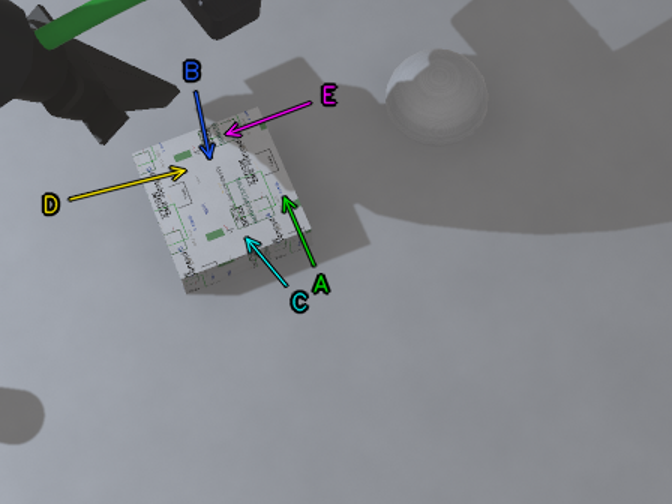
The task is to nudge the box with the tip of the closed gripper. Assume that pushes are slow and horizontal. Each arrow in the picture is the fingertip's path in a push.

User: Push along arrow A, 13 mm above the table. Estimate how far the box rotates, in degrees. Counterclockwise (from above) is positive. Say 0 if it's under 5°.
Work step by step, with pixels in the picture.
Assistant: The push goes from [314, 265] to [284, 198].
In the picture, it goes mostly up.
The center of mass is at [222, 199].
The push's line passes right of the center of mass.
Pushing up, right of the center of mass, turns it counterclockwise.
Answer: 20
